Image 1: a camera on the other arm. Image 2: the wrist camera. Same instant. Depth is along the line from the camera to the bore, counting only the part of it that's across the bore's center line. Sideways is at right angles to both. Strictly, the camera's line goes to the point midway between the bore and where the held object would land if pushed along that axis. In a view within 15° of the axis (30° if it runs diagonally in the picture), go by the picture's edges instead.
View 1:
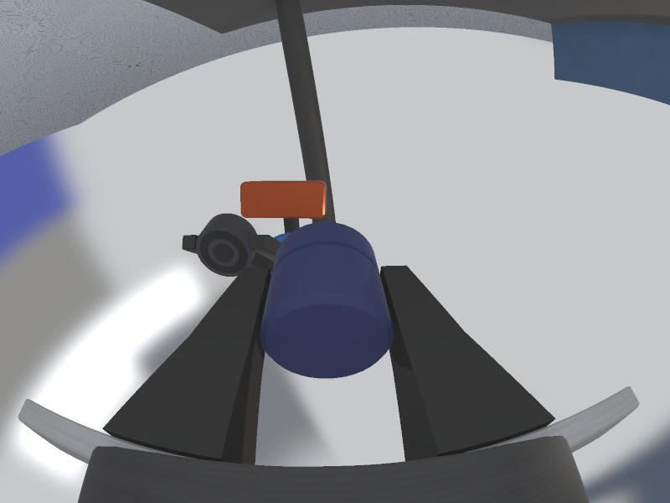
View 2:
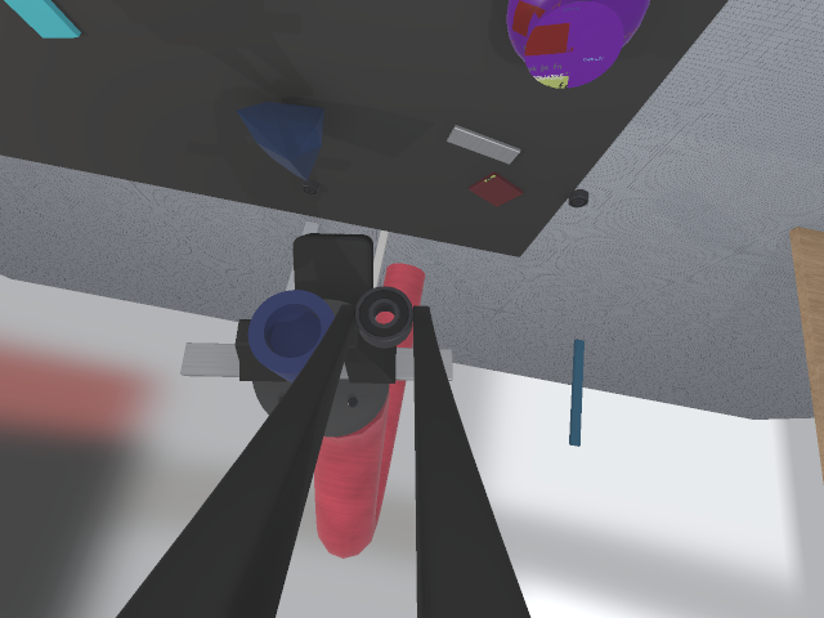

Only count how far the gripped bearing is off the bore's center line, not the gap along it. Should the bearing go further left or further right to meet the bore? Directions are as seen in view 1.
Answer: right
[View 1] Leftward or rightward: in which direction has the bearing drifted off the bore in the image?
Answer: Leftward
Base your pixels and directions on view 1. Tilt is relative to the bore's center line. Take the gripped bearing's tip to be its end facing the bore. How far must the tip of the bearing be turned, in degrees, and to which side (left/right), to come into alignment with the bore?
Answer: 2 degrees, right
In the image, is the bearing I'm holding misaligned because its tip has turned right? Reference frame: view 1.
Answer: No
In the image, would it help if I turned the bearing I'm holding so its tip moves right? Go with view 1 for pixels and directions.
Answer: Yes
